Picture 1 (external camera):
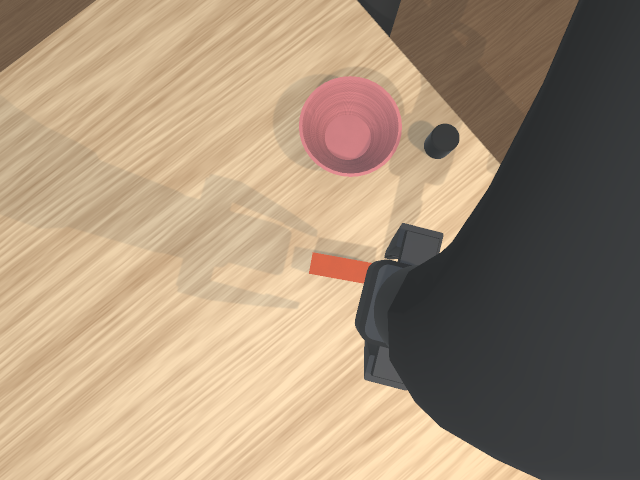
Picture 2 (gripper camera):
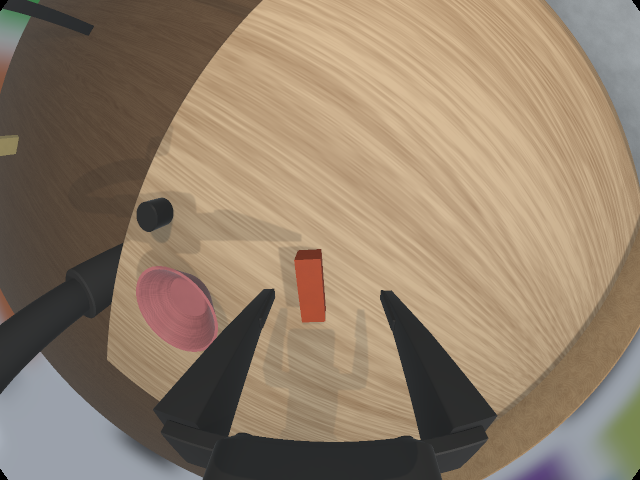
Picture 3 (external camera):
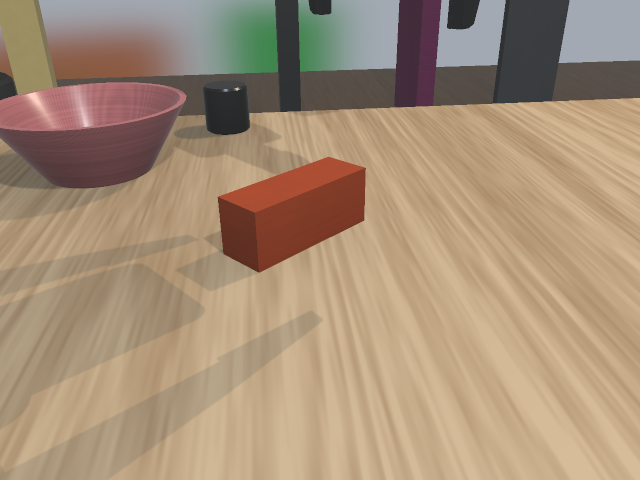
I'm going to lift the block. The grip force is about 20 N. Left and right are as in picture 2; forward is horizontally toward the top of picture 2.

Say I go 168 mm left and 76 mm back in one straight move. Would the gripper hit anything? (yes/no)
no
